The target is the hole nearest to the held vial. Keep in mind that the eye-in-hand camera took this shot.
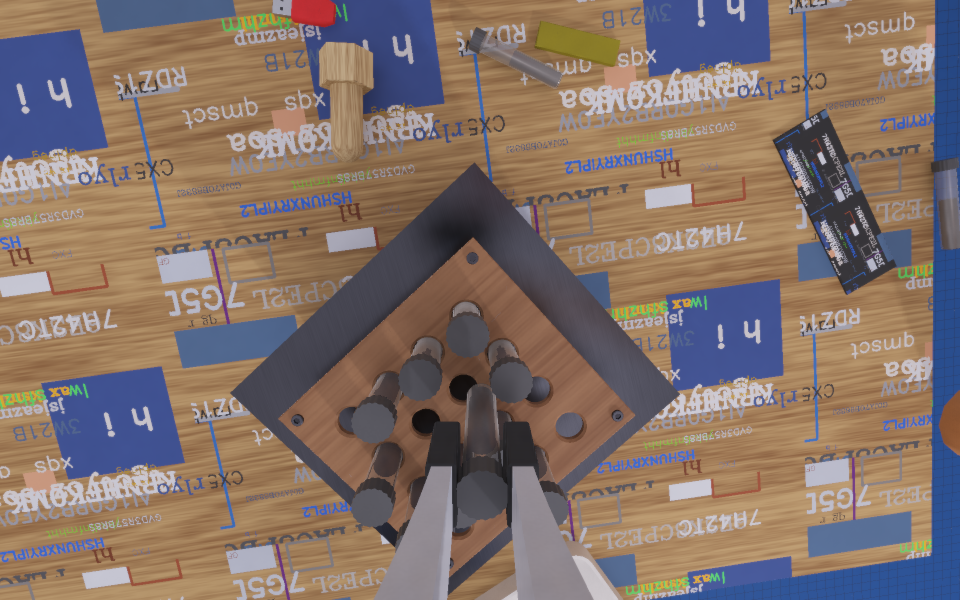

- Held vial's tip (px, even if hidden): (481, 396)
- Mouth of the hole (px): (463, 389)
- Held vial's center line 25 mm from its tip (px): (481, 426)
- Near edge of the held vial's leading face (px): (480, 383)
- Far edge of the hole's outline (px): (464, 403)
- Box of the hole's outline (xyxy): [448, 375, 478, 403]
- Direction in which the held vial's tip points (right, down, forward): [0.00, -0.19, 0.98]
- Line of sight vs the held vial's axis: 22.6°
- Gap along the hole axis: 7.6 mm
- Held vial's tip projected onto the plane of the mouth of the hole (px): (480, 389)
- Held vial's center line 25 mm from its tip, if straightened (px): (484, 423)

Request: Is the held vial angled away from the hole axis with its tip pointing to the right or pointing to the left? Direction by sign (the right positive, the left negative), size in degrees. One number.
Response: 2.6

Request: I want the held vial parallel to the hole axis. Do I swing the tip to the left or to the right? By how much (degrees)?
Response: 2.6° left

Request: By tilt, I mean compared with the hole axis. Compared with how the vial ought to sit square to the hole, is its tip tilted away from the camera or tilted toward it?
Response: Toward it

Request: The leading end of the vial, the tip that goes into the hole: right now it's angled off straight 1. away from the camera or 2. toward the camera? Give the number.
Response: 2

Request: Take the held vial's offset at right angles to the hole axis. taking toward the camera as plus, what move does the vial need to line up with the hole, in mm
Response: +0.7 mm
